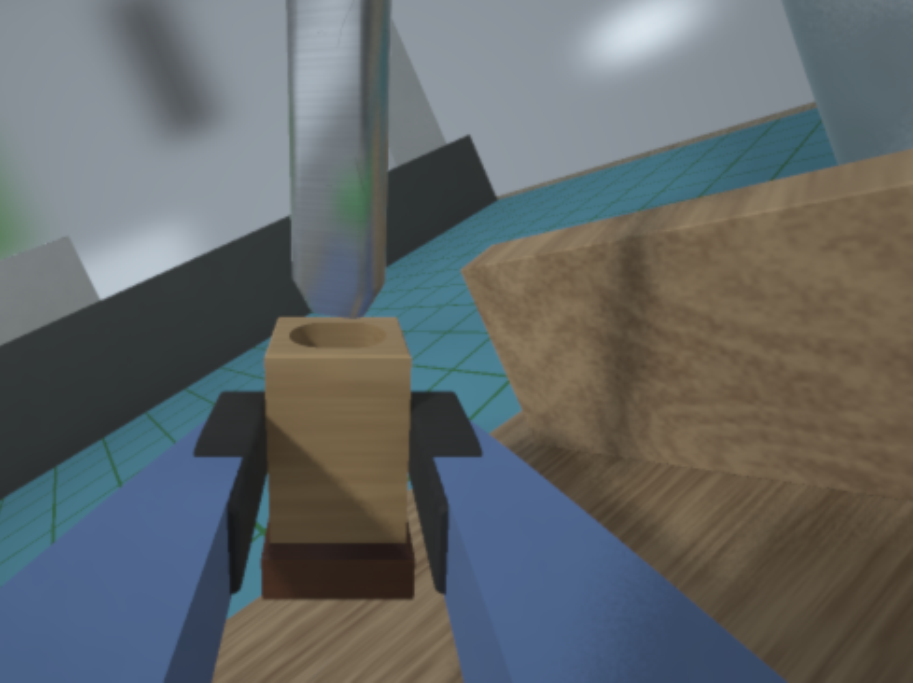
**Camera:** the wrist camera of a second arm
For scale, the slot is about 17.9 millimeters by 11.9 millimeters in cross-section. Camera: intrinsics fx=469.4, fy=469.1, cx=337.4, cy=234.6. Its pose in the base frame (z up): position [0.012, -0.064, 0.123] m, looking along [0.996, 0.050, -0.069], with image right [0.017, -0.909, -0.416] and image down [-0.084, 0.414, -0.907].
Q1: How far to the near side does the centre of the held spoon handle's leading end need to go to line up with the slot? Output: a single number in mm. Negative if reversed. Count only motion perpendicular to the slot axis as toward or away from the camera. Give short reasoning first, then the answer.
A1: Leading end at (337, 311), slot at (337, 334)
Gap along the axis ≈ 14.9 mm
Pushed straight in, it lands at (337, 425)
Its miss has a component of 87.5 px to the near side
Scale that way ≈ 3.01 px/mm
Offset = 87.5 / 3.01 = 29.1 mm
=> -29.1

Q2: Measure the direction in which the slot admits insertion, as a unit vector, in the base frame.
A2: [0.10, 0.42, -0.90]

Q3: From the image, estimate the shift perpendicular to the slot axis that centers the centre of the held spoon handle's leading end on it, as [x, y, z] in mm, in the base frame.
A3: [28.9, -0.8, 2.8]

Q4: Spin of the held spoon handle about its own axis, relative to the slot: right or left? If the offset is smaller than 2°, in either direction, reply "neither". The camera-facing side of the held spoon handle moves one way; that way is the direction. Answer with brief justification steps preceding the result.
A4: Across its leading end, its midline runs from (311, 307) to (364, 315)
Matched to the slot, that would run from (309, 311) to (365, 311)
So it's rolled about 22° left
=> Left

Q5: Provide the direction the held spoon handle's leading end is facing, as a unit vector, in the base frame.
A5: [0.14, 0.42, -0.90]

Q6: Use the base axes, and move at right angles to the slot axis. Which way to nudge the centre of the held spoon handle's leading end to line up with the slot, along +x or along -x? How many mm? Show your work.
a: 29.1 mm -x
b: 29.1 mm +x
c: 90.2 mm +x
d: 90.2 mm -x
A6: Move right ≈ 0.1 mm, along [0.02, -0.91, -0.42]
Move to the far side ≈ 29.1 mm, along [1.00, -0.03, 0.10]
x: 0.1 × 0.02 + 29.1 × 1.0 = 29.1 mm
=> b

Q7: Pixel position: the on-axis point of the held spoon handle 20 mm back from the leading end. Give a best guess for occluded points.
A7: (337, 139)

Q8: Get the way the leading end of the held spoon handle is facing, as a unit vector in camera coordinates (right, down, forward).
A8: [0.00, 0.97, 0.23]

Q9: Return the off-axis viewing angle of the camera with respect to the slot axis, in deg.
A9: 68

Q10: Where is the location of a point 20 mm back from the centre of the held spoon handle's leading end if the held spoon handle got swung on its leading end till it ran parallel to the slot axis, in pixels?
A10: (337, 139)
